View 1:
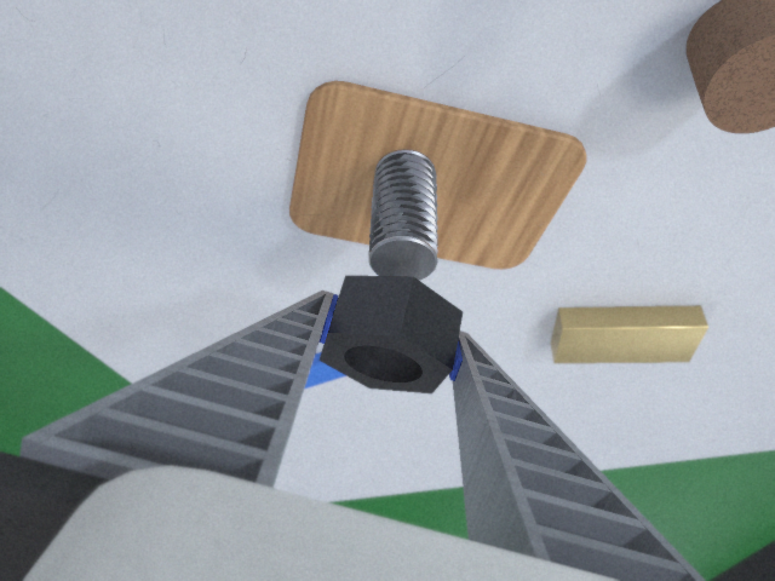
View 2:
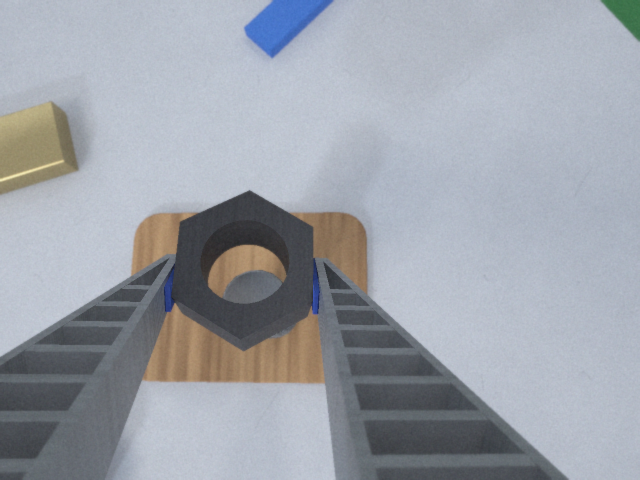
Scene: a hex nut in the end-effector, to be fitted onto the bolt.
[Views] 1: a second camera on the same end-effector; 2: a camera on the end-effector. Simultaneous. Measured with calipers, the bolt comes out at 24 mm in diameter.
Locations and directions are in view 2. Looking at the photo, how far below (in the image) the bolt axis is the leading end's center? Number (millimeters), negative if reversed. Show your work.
Leading end at (247,281), bolt at (254,302)
Gap along the axis ≈ 15.2 mm
Pushed straight on, it lands at (256,286)
Its miss has a component of 16.7 px toward the top of the picture
Scale that way ≈ 2.89 px/mm
Offset = 16.7 / 2.89 = 5.8 mm
Answer: -5.8

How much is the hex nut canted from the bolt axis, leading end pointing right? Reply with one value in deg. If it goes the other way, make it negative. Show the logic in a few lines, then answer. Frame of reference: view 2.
Leading end at (247,281)
20 mm back along its center line: (245,261)
If it were straight, that would be at (234,273)
The difference has a component of 10.3 px right
At about 3.53 px/mm, that's 10.3 / 3.53 = 2.9 mm
Its rear end leans asin(2.9 / 20) = 8° that way, so its leading end points left
Answer: -8

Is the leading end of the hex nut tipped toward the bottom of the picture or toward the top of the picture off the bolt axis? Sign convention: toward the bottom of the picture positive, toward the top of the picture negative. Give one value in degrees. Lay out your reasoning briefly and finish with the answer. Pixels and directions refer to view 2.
Leading end at (247,281)
20 mm back along its center line: (245,261)
If it were straight, that would be at (234,273)
The difference has a component of 12.2 px toward the top of the picture
At about 3.52 px/mm, that's 12.2 / 3.52 = 3.5 mm
Its rear end leans asin(3.5 / 20) = 10° that way, so its leading end points toward the bottom of the picture
Answer: +10
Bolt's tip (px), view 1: (403,262)
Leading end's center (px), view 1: (396,308)
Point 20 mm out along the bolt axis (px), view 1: (401,310)
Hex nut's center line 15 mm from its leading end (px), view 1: (386,349)
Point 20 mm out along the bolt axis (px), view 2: (243,298)
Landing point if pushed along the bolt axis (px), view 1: (398,273)

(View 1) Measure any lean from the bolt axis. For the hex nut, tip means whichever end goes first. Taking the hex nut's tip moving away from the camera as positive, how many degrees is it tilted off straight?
-8°

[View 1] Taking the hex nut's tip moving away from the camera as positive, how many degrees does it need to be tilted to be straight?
8°

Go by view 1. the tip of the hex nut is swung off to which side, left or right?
right

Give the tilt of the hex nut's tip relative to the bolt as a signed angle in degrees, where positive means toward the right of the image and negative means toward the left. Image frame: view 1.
+10°
